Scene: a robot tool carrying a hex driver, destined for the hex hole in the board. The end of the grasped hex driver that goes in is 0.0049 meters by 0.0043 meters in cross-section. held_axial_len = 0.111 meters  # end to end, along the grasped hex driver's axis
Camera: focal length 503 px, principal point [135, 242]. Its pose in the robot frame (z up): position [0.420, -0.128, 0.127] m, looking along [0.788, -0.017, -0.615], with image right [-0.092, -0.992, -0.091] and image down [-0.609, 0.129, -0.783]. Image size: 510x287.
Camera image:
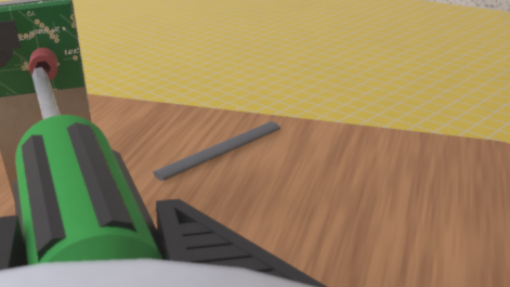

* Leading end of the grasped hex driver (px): [39, 74]
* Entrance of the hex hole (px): [43, 68]
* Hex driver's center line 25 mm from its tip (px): [47, 102]
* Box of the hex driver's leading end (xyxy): [32, 67, 46, 80]
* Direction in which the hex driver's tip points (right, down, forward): [-0.24, -0.58, 0.77]
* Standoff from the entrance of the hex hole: 3.0 mm
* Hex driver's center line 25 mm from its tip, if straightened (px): [34, 103]
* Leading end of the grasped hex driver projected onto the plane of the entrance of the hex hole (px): [39, 71]
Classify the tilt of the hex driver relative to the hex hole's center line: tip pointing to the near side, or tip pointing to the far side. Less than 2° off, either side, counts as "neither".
Far side
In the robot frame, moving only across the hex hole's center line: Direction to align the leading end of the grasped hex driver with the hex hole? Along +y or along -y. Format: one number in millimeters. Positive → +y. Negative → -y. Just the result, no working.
-1.2
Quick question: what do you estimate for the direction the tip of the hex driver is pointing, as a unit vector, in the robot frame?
[0.99, 0.15, 0.00]
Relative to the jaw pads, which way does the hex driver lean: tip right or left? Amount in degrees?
9° left
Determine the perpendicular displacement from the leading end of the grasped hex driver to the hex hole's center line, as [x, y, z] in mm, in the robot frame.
[0.0, -1.2, 0.7]
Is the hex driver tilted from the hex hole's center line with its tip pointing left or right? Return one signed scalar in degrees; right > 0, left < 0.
-8
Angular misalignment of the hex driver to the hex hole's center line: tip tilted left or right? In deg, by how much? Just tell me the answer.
8° left
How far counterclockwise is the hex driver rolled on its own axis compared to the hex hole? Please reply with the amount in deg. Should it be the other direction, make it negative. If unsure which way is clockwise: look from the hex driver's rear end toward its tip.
-2
